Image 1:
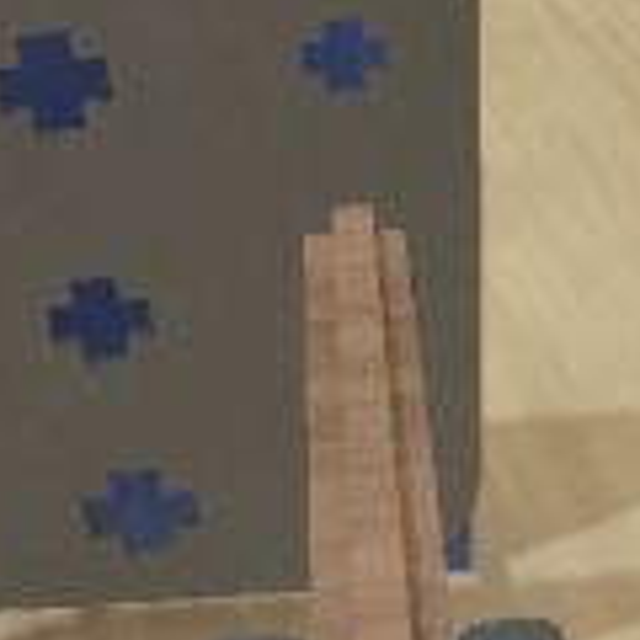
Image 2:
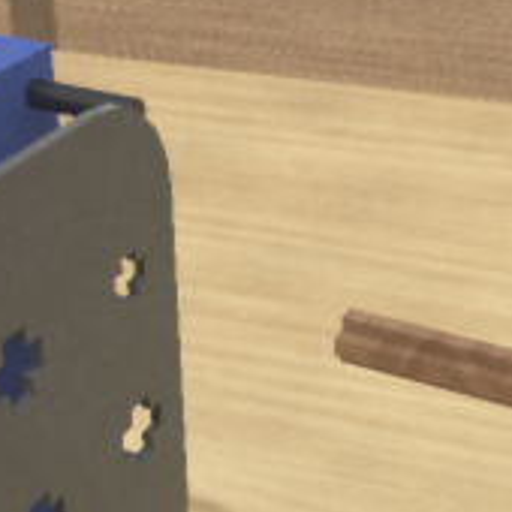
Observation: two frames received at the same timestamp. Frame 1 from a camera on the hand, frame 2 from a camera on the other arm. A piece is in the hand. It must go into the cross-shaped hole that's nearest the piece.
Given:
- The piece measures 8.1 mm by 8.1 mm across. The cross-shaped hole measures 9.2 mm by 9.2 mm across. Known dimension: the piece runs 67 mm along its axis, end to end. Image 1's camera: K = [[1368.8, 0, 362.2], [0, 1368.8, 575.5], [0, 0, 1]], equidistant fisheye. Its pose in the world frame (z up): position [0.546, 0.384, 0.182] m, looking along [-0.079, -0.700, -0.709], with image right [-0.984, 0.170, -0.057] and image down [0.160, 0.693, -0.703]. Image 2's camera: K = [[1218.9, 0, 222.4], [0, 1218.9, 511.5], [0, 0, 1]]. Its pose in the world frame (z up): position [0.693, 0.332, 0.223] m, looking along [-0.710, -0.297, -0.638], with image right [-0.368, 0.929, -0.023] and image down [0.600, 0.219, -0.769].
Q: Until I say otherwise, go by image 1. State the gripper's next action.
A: It's lined up and straight, so slide it straight in.
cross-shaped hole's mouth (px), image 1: (343, 58)
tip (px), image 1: (355, 248)
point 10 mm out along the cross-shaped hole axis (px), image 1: (346, 97)
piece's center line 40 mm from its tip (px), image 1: (379, 595)
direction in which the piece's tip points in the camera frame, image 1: [-0.04, -0.71, 0.71]
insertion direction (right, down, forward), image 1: [-0.04, -0.71, 0.70]
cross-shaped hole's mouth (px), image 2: (130, 279)
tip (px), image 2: (345, 334)
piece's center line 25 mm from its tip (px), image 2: (498, 374)
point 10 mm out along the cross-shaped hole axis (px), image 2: (181, 292)
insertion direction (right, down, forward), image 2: [-0.87, -0.30, 0.39]
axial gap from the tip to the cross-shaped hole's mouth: 40 mm
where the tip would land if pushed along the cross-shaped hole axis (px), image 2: (130, 278)
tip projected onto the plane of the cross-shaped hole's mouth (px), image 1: (342, 57)
